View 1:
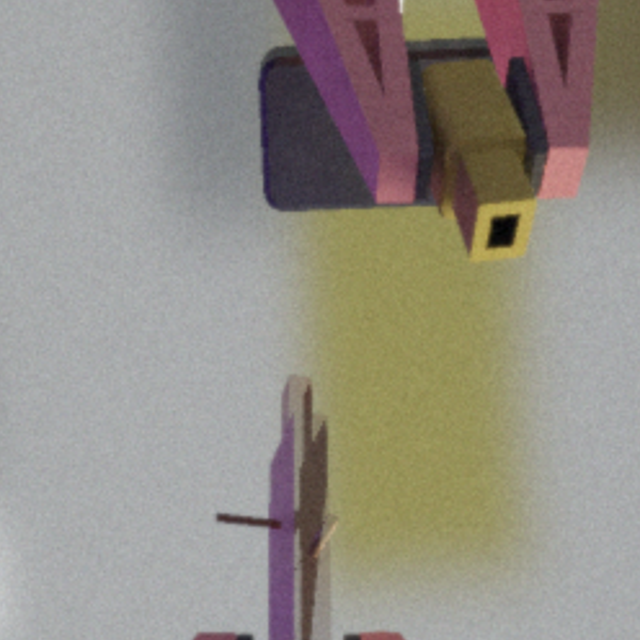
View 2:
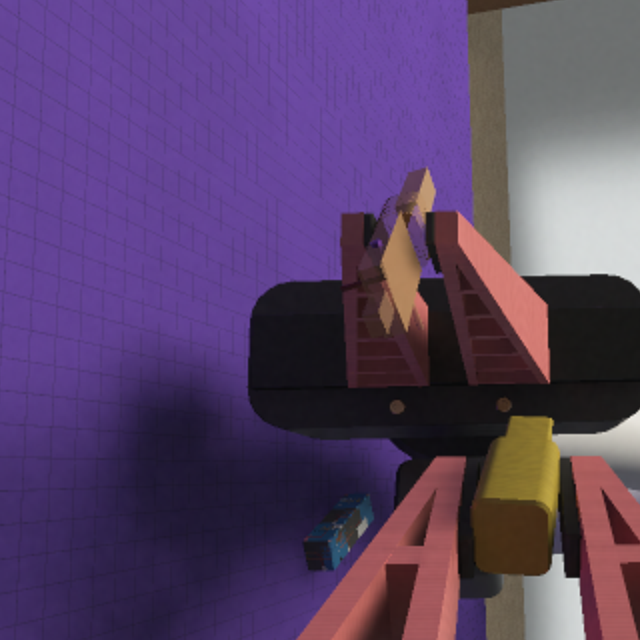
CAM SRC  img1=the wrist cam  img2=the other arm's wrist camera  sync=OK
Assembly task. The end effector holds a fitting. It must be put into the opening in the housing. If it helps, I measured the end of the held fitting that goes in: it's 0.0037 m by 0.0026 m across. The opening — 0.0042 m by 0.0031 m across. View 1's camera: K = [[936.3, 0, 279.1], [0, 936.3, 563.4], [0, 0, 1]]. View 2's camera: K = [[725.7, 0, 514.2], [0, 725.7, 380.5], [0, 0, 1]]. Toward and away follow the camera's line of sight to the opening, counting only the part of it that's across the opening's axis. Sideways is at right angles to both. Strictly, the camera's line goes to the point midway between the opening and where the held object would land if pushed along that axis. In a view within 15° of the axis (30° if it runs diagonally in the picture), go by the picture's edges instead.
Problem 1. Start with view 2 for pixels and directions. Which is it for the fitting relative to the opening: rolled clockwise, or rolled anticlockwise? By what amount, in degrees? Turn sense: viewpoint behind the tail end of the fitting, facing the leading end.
15° clockwise

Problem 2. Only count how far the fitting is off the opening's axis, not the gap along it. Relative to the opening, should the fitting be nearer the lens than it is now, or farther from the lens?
Farther

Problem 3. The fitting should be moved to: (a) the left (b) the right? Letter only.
b

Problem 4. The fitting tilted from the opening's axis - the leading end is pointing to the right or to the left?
Right

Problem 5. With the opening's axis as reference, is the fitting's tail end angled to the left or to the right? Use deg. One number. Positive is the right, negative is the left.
-10

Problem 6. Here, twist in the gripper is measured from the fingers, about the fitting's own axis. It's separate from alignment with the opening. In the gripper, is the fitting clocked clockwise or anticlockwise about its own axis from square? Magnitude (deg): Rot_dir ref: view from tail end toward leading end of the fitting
15° clockwise

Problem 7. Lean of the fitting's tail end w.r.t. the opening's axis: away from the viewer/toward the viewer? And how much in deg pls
3° toward

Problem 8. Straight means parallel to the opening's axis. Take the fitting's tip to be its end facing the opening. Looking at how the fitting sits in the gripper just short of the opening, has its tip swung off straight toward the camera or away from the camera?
Its tip has swung 3° away from the camera.
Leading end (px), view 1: [296, 384]
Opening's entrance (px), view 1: [502, 231]
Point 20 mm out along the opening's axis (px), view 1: [556, 369]
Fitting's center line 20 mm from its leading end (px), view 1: [297, 539]
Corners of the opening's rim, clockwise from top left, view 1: [491, 216], [521, 213], [513, 246], [485, 249]
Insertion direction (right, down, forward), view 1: [-0.12, -0.84, 0.54]
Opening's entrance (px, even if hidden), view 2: [530, 439]
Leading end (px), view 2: [374, 325]
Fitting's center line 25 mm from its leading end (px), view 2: [396, 261]
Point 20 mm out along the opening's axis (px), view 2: [541, 383]
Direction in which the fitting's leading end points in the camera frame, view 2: [0.02, 0.51, -0.86]
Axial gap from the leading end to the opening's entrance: 4.2 mm
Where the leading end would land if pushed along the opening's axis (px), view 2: [365, 335]
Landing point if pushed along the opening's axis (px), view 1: [291, 358]

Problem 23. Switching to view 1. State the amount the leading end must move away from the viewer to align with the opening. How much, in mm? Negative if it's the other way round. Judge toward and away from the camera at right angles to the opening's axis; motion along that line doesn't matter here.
-8.3

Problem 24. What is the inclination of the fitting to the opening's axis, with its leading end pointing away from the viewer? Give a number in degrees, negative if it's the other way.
-5

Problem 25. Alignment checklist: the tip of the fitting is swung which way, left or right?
right

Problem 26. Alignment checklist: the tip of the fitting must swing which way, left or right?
left
